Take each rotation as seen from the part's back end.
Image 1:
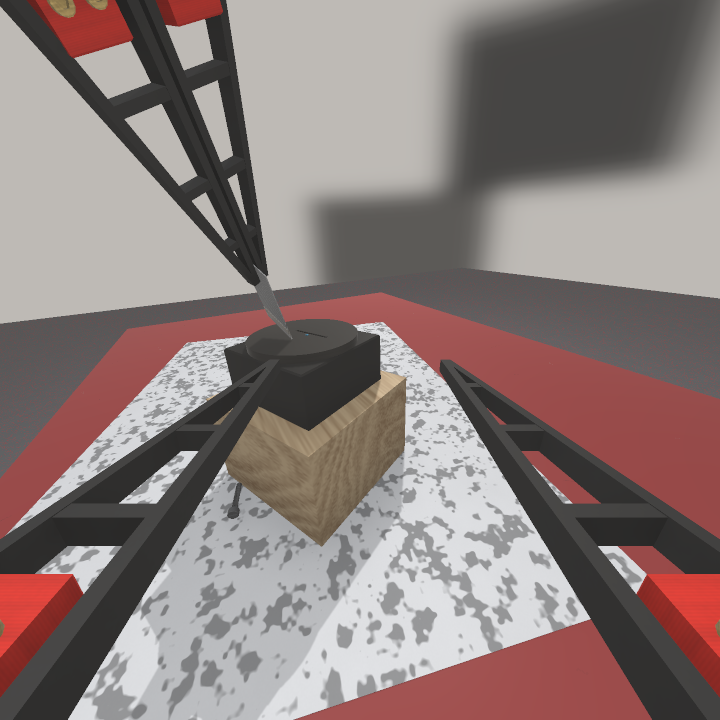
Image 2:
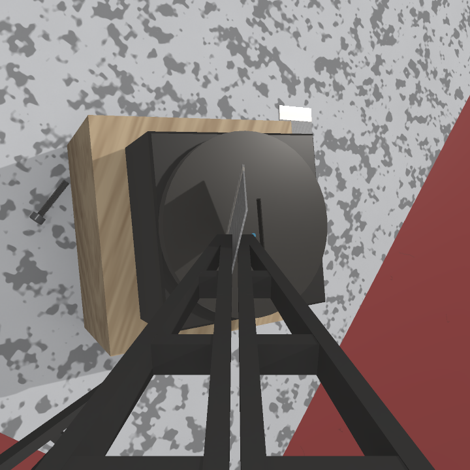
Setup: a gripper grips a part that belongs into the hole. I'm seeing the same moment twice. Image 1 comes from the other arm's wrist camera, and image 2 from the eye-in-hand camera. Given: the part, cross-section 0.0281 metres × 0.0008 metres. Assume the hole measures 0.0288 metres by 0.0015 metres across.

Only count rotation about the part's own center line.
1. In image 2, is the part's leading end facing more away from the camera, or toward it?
Away
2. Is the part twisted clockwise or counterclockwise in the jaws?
Clockwise
